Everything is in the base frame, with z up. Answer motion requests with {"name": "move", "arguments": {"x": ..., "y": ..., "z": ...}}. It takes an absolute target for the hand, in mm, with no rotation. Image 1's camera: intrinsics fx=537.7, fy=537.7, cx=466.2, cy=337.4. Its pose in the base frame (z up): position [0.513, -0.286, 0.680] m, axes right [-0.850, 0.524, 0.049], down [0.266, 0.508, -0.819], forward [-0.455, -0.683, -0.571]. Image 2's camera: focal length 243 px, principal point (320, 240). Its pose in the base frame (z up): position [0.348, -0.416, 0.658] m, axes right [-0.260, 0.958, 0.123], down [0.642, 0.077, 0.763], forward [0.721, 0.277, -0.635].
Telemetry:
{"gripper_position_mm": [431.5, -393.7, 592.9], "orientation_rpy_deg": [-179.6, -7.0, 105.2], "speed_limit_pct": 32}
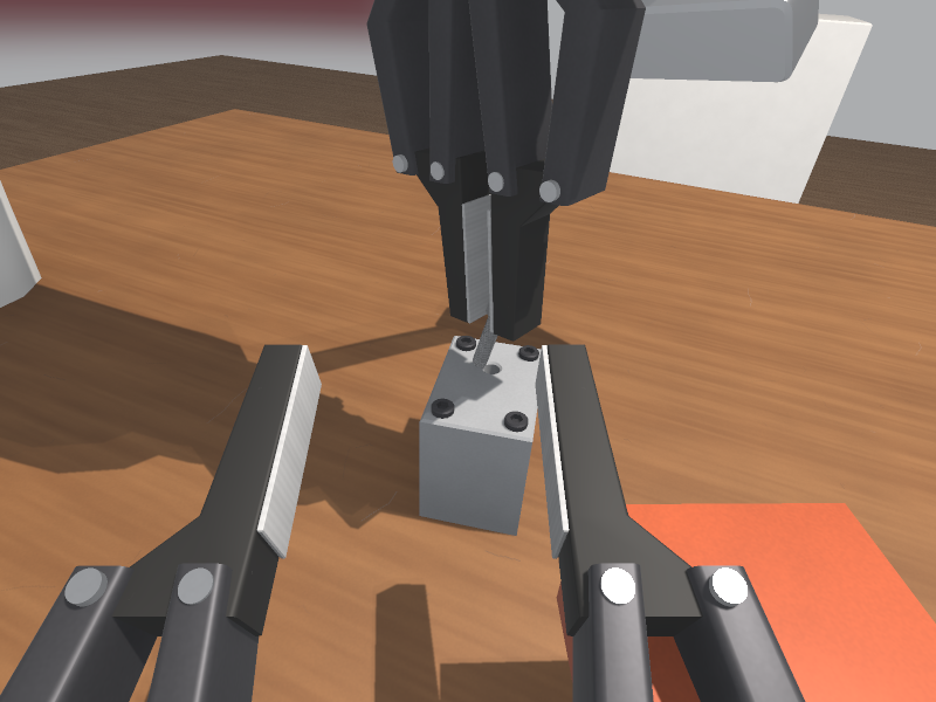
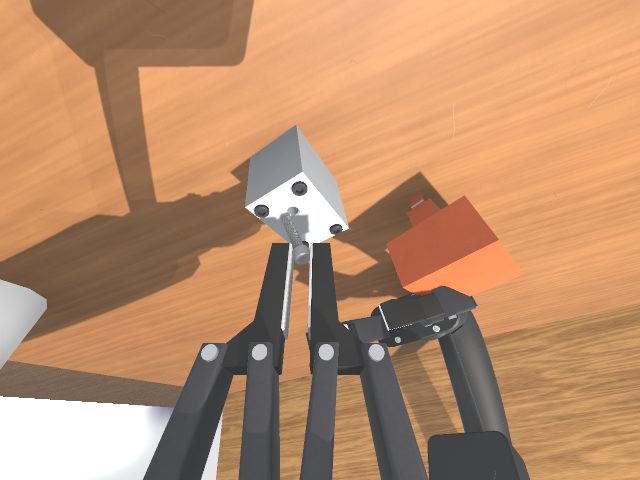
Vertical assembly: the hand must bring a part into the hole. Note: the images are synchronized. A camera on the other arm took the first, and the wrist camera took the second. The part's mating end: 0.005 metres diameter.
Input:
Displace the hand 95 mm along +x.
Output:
{"name": "move", "arguments": {"x": 526.5, "y": -393.7, "z": 592.9}}
